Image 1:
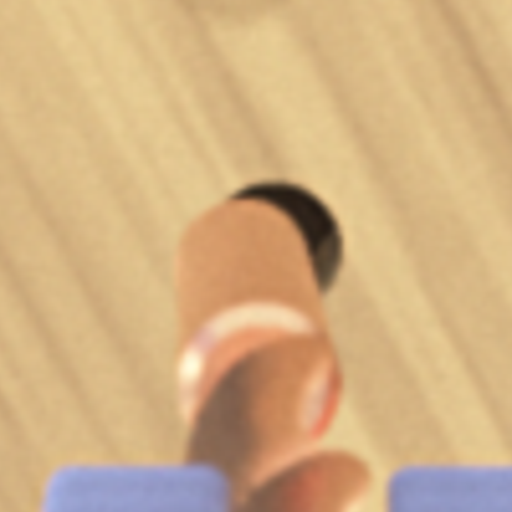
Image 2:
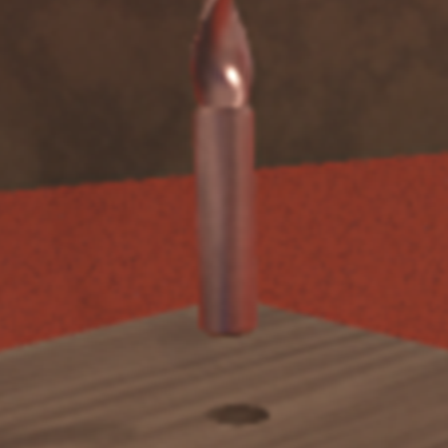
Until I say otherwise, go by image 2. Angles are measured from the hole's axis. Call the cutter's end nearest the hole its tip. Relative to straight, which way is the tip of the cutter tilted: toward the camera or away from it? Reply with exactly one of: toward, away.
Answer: toward

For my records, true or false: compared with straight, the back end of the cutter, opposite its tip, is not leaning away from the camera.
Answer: False

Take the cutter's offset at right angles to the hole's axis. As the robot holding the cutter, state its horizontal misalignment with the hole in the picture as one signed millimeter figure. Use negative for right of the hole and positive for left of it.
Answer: +1.3 mm

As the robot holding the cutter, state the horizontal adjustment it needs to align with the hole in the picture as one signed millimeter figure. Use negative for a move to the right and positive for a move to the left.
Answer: -1.3 mm

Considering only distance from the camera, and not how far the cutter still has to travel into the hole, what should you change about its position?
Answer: Move it farther from the camera
